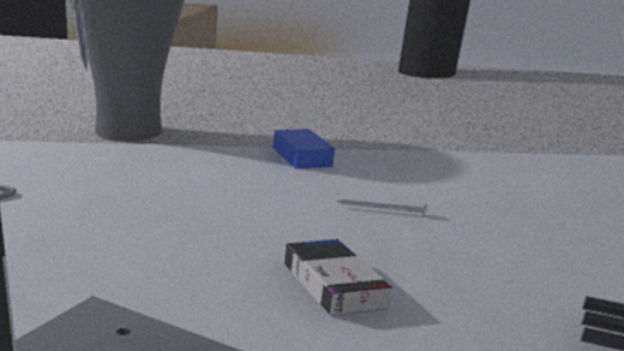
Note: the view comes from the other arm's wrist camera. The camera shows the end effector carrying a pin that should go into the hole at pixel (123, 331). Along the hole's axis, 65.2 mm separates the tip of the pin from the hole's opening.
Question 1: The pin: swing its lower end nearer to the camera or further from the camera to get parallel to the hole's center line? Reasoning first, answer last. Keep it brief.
Lower end at x=86, y=70
10 mm back along its center line: x=80, y=30
If it were straight, that would be at x=84, y=30
The difference has a component of 0.7 px further from the camera
At about 0.55 px/mm, that's 0.7 / 0.55 = 1.3 mm
Its rear end leans asin(1.3 / 10) = 7° that way, so its lower end points nearer to the camera
So: further
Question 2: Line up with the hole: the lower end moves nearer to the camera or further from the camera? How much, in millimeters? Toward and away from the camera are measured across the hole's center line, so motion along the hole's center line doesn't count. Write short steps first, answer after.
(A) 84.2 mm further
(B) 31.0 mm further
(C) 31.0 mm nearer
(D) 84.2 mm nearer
Lower end at x=86, y=70, hole at x=123, y=331
Gap along the axis ≈ 65.2 mm
Pushed straight in, it lands at x=95, y=283
Its miss has a component of 48.6 px further from the camera
Scale that way ≈ 1.57 px/mm
Offset = 48.6 / 1.57 = 31.0 mm
So: C
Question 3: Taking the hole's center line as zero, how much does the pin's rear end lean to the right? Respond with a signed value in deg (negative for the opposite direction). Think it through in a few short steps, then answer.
Lower end at x=86, y=70
10 mm back along its center line: x=80, y=30
If it were straight, that would be at x=84, y=30
The difference has a component of 4.0 px to the left
At about 3.75 px/mm, that's 4.0 / 3.75 = 1.1 mm
Its rear end leans asin(1.1 / 10) = 6° that way, so its lower end points to the right
So: -6
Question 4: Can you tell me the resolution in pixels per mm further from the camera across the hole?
1.8
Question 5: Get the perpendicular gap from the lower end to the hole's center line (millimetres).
32.0 mm
